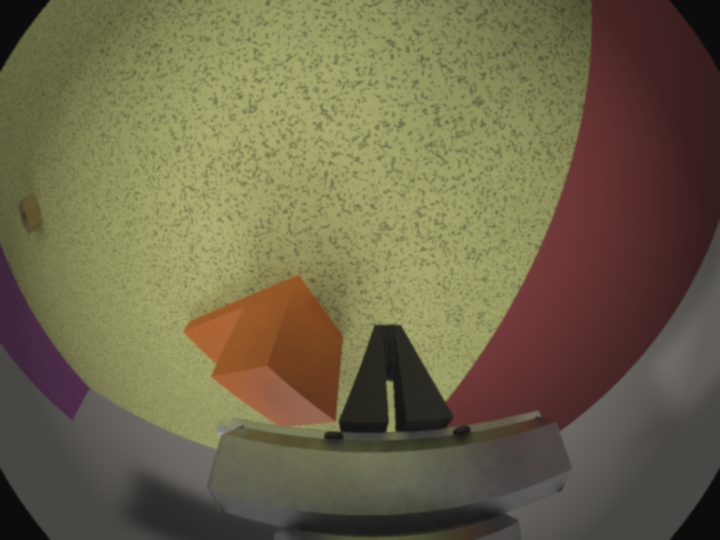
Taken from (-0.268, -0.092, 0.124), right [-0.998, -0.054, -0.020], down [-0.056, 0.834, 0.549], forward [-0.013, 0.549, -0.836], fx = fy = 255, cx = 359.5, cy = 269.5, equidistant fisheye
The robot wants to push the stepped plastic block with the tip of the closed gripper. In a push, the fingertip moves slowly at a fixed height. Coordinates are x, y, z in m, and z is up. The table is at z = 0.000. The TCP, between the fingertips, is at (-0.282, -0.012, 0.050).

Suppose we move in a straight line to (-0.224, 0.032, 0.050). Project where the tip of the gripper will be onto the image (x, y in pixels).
(272, 377)

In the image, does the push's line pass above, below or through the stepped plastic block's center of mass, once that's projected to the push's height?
Through it

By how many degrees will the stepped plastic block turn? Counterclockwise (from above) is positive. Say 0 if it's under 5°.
0
